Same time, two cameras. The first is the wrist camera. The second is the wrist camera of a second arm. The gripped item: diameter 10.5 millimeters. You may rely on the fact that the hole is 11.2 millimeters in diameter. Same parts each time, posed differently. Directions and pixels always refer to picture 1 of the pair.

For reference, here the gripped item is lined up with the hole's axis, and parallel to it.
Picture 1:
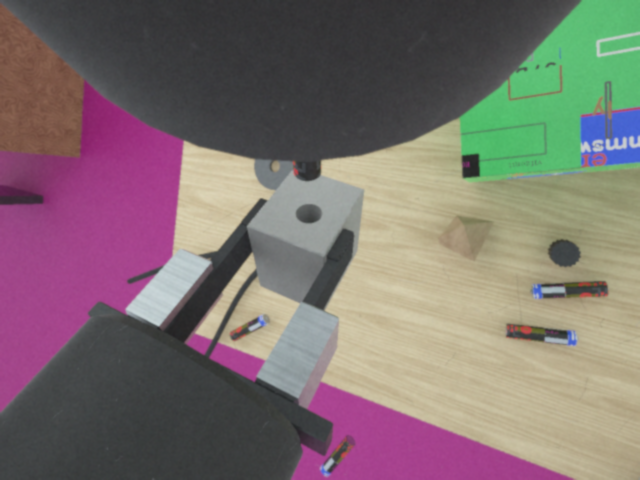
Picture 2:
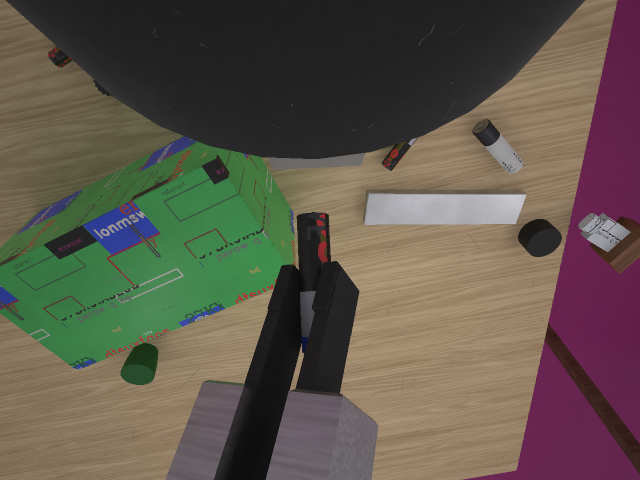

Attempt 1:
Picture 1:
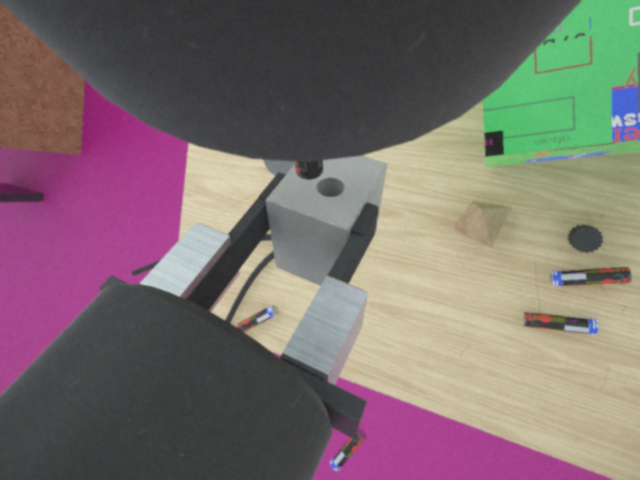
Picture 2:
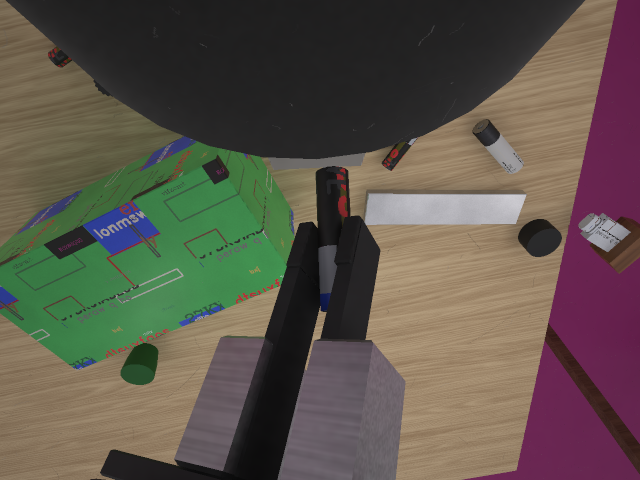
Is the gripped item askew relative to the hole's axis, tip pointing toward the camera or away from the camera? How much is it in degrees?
away, 4.0°
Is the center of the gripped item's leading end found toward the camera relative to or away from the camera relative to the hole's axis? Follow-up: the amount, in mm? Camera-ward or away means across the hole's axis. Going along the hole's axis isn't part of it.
toward, 1.0 mm
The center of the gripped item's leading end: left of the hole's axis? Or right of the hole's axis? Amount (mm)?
left, 8.1 mm
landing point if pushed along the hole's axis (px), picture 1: (310, 188)
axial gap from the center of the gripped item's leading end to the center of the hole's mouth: 9.6 mm
